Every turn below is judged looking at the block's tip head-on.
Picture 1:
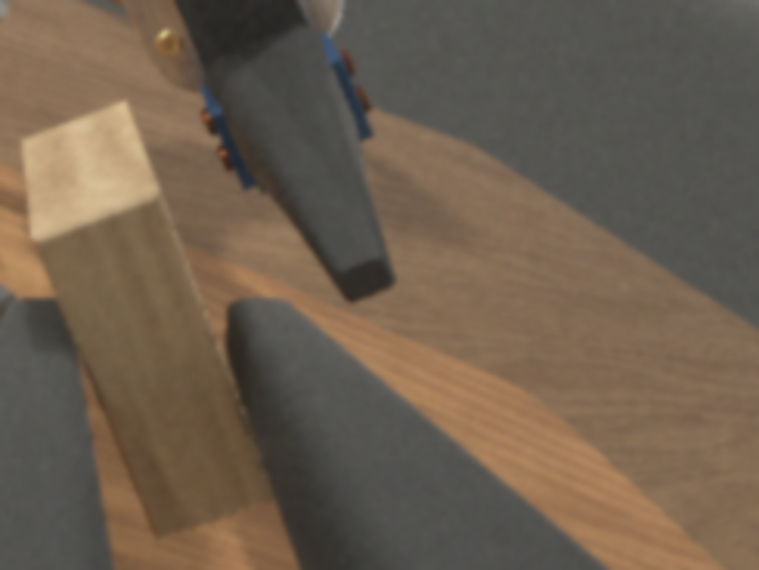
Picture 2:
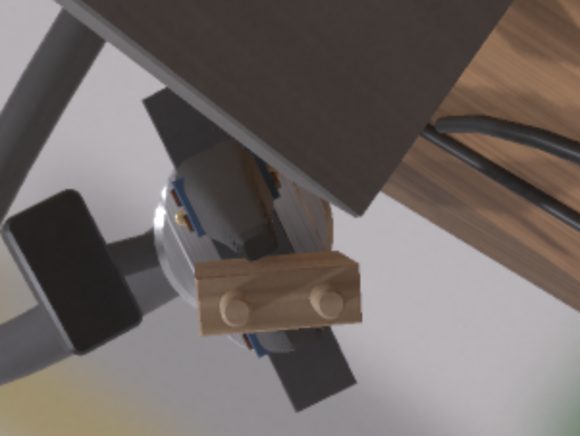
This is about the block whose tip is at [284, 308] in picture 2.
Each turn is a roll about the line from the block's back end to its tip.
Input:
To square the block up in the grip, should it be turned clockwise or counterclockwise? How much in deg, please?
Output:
22 deg counterclockwise
